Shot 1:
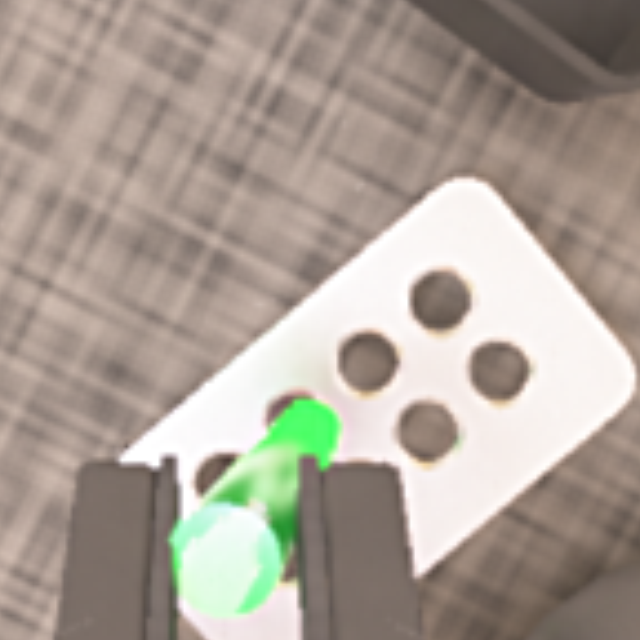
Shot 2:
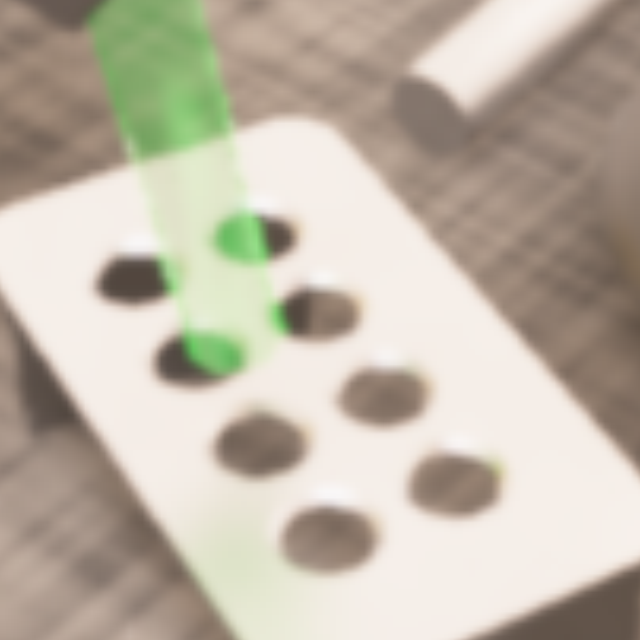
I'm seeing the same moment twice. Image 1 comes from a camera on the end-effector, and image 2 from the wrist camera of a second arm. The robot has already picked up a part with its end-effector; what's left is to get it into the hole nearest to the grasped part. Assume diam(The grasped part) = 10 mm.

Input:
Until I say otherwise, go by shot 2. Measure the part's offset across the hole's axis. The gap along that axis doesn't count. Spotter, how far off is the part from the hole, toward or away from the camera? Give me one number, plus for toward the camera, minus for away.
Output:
-1 mm
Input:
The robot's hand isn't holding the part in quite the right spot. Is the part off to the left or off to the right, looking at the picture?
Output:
It's off to the left.
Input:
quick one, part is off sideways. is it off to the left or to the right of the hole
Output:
to the left
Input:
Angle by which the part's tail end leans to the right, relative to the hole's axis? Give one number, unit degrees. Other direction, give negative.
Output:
-8
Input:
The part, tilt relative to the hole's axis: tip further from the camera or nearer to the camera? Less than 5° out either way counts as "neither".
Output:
further
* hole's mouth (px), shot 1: (296, 424)
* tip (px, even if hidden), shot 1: (310, 430)
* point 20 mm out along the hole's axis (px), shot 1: (309, 454)
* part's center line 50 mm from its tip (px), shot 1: (266, 496)
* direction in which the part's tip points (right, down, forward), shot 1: [0.18, -0.02, 0.98]
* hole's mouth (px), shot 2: (259, 439)
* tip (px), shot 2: (236, 340)
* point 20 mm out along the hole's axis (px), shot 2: (254, 308)
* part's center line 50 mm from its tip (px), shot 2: (147, 20)
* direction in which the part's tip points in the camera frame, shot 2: [0.05, 0.56, 0.82]
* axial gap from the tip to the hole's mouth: 14 mm
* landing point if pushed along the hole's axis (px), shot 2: (241, 431)
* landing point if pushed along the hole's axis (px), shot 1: (301, 410)
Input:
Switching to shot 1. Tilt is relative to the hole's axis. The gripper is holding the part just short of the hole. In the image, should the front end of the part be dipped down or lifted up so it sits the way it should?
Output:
up
